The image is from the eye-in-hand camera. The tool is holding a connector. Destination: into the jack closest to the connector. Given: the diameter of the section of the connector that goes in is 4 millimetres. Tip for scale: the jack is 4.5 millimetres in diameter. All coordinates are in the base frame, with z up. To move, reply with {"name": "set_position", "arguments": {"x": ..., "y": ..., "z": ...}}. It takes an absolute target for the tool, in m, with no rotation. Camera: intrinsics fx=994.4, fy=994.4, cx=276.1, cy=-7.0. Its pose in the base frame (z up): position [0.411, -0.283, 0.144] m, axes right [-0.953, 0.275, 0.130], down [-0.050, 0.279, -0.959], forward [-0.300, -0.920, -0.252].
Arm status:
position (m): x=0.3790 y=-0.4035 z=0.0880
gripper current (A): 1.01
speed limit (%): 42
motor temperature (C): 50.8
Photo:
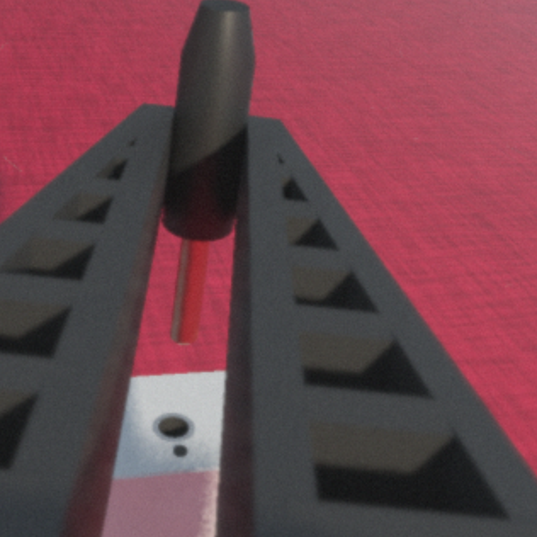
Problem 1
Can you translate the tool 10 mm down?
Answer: {"name": "set_position", "arguments": {"x": 0.3790, "y": -0.4035, "z": 0.0780}}
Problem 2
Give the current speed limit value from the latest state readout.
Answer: 42%
